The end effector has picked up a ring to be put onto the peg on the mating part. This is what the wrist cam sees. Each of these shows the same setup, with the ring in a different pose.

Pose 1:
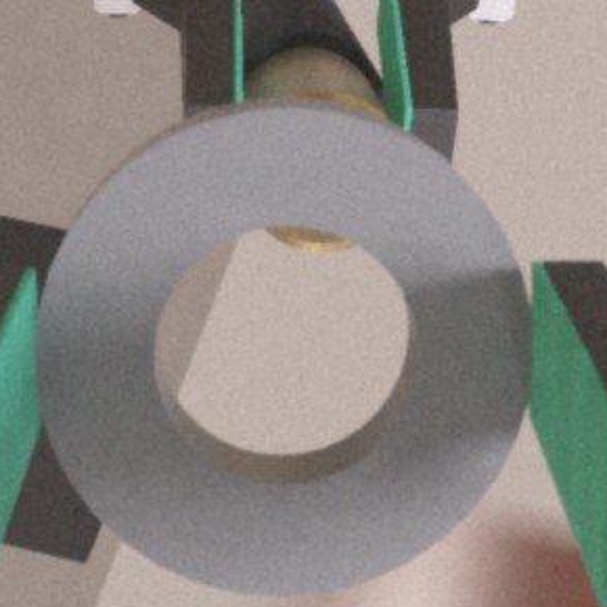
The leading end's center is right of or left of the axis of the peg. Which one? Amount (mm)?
Left, 8.6 mm
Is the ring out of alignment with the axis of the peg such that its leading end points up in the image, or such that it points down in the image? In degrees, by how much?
Down, 3 deg
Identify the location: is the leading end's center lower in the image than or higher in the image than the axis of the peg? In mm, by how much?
Lower, 5.8 mm
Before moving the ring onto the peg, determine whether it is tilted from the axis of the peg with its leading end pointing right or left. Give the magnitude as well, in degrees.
0 deg
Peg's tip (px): [325, 175]
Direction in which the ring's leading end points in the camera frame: [-0.06, -0.11, 0.99]

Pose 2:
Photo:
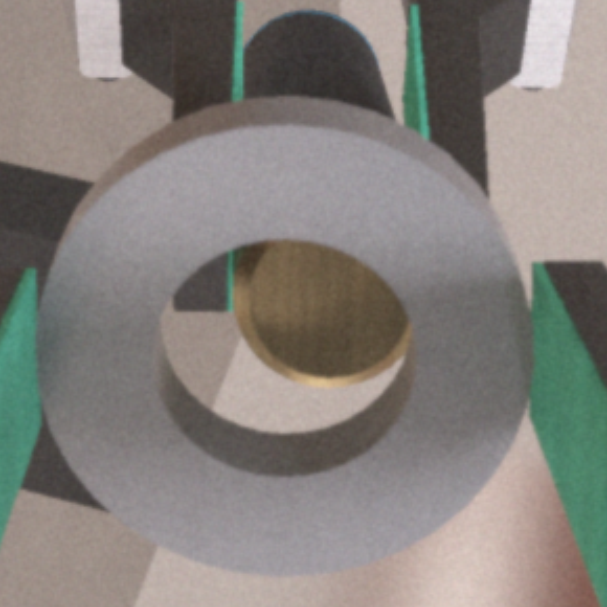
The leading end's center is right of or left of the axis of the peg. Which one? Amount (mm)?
Left, 5.4 mm
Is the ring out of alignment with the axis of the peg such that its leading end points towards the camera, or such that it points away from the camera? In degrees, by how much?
Towards, 7 deg
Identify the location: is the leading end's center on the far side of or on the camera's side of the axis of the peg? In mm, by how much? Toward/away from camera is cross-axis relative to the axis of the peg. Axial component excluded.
Camera's side, 3.1 mm
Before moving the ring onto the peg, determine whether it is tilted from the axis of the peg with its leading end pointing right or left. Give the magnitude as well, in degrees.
Right, 2 deg
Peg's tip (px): [330, 300]
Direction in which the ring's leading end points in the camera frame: [-0.01, -0.30, 0.95]

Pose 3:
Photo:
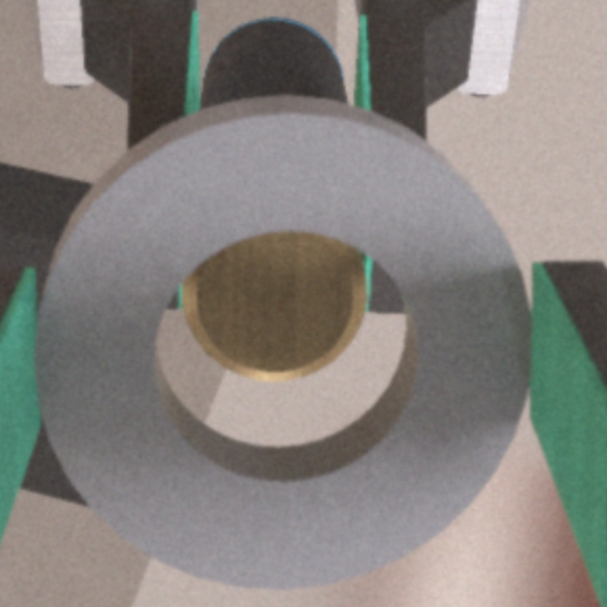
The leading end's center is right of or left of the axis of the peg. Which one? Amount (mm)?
Right, 0.7 mm
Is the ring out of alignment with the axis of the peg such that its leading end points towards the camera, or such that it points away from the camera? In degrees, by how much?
0 deg
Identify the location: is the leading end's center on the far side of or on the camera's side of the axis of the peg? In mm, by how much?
Camera's side, 5.2 mm
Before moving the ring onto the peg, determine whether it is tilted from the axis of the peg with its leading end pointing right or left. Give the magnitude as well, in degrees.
Left, 4 deg
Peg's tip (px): [275, 298]
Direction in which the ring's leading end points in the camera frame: [-0.09, -0.19, 0.98]

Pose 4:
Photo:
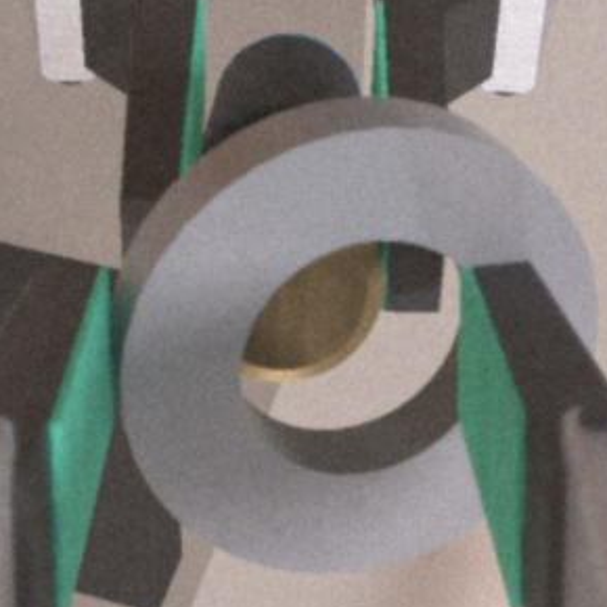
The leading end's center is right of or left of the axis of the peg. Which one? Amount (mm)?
Right, 6.9 mm
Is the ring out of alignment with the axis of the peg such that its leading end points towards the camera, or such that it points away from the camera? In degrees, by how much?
Towards, 13 deg
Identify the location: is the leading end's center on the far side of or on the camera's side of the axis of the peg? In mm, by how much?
Far side, 1.4 mm
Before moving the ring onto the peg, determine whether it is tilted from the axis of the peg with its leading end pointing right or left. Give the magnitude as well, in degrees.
Left, 14 deg
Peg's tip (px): [282, 288]
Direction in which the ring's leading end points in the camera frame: [-0.27, -0.33, 0.90]

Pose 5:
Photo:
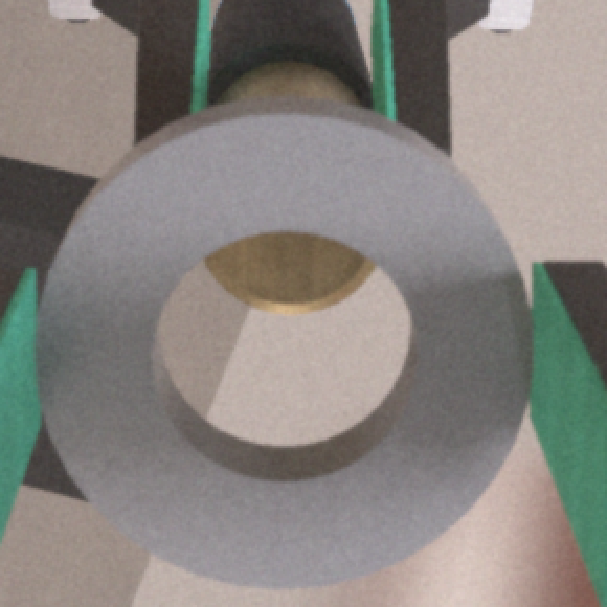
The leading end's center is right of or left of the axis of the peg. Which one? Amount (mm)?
Left, 1.2 mm
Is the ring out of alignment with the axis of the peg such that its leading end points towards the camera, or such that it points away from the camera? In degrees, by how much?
0 deg
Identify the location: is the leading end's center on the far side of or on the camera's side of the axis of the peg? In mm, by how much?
Far side, 6.6 mm
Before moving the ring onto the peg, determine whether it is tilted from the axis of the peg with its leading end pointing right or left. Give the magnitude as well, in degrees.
0 deg
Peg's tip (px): [292, 226]
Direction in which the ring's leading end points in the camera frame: [-0.03, -0.19, 0.98]

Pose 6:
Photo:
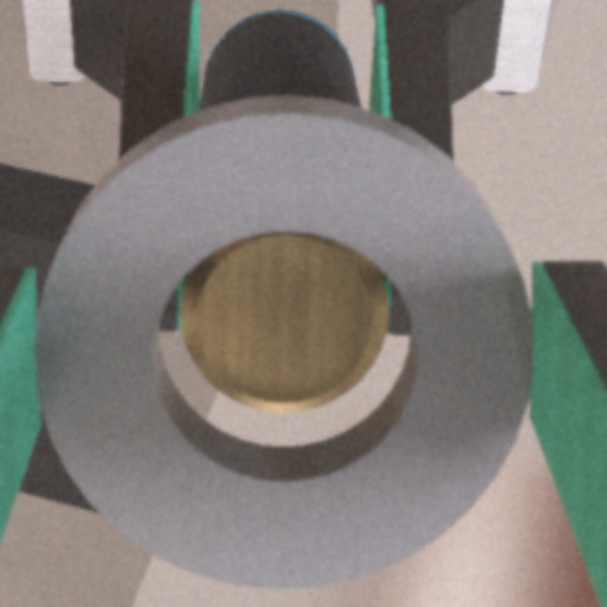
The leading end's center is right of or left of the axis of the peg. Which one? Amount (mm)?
0.0 mm
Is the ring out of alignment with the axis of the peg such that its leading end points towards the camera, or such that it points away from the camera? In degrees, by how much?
0 deg
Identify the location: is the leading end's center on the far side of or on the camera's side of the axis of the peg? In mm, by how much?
0.0 mm
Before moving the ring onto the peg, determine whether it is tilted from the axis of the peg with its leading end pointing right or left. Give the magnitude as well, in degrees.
0 deg
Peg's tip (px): [284, 320]
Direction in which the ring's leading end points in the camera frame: [-0.03, -0.19, 0.98]
